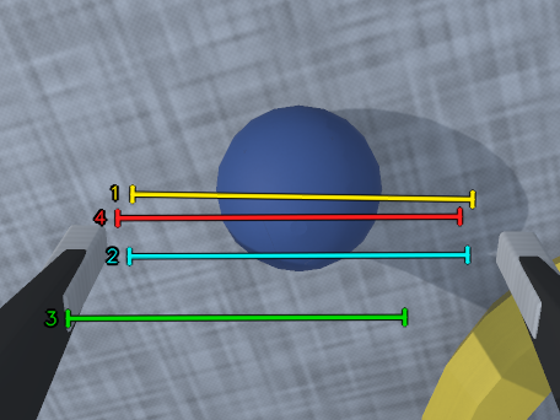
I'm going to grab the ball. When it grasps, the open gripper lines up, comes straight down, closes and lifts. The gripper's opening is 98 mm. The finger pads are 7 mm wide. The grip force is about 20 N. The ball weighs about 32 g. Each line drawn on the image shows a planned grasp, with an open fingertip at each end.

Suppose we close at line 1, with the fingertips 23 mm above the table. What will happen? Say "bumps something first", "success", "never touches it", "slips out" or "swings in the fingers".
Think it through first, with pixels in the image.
Open fingertips: (132, 194) and (472, 199)
Way in: clear.
The fingers overlap it by 24 mm from their tips.
Width at the pads: 46 mm
Once gripped, the pads press on it head-on.
Weight: about 32 g
Center of mass: (299, 187), 3 mm horizontally from the middle of where it's gripped
The pads can hold that.
Answer: success
